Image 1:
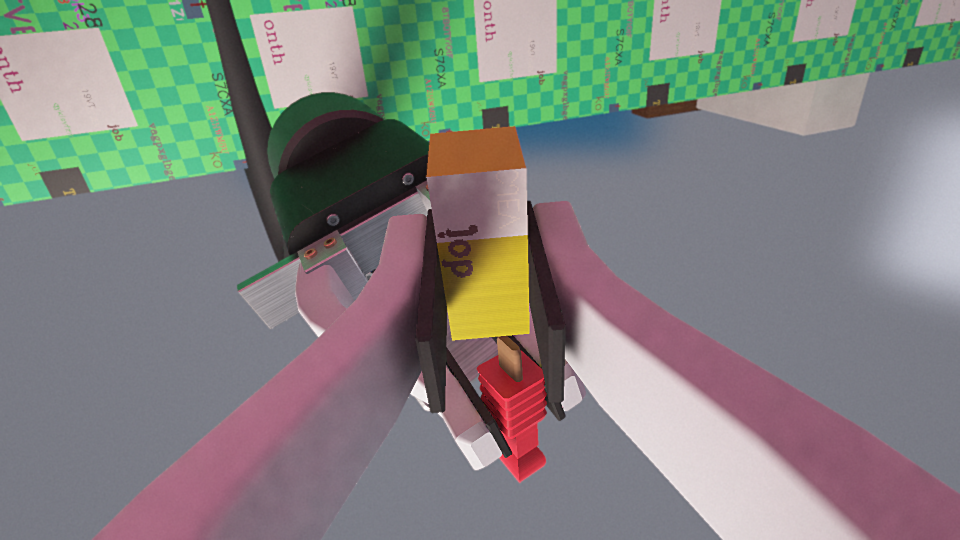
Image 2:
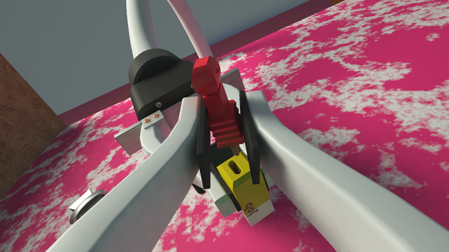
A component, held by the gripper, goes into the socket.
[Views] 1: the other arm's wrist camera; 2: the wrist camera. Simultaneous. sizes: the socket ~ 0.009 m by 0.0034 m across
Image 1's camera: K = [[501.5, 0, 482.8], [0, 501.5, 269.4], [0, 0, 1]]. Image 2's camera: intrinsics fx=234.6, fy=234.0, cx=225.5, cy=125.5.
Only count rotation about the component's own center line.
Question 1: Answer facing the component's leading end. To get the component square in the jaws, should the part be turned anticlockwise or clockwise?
Clockwise
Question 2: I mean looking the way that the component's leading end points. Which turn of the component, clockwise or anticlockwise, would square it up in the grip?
Anticlockwise
